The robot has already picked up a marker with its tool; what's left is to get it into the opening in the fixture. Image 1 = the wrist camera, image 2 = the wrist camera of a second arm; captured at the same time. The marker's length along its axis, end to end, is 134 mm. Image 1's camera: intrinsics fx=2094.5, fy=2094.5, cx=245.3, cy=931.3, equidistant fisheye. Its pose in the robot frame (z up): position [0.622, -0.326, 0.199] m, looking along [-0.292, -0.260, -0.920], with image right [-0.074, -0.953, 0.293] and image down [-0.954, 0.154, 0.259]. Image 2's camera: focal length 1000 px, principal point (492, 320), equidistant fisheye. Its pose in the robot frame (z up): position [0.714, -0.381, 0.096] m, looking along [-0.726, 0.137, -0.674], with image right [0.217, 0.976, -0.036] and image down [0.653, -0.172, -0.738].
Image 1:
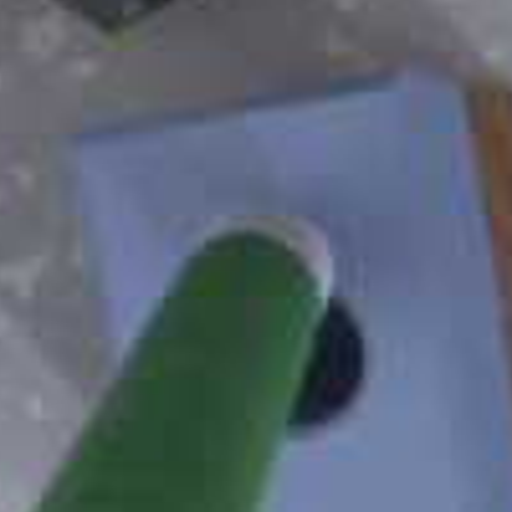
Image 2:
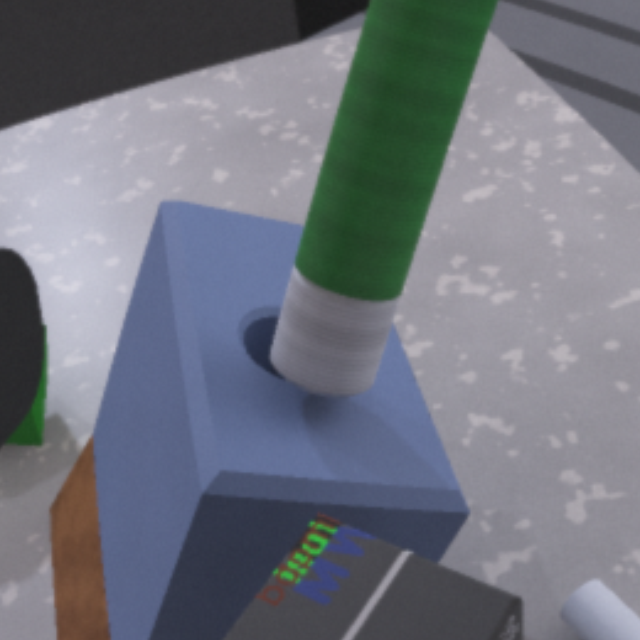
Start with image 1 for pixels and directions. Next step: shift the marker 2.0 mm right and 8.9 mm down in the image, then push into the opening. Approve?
Not yet. Tilt the marker's rear end 5 deg left and 11 deg up in the image, pivoting on its leading end. Then make that move, and push it straight in.
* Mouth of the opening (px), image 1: (289, 357)
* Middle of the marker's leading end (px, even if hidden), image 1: (263, 267)
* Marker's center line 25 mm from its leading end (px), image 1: (230, 338)
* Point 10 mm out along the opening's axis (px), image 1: (269, 367)
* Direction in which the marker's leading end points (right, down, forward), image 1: [0.12, -0.53, 0.84]
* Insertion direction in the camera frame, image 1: [0.20, -0.35, 0.91]
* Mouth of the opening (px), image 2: (296, 345)
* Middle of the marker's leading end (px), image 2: (320, 373)
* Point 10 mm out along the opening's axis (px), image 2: (322, 285)
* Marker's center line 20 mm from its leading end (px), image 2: (364, 224)
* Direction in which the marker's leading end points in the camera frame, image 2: [-0.32, 0.88, 0.36]
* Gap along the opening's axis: 3.2 mm
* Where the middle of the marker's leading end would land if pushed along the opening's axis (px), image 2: (311, 392)
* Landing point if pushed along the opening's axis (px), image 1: (269, 265)
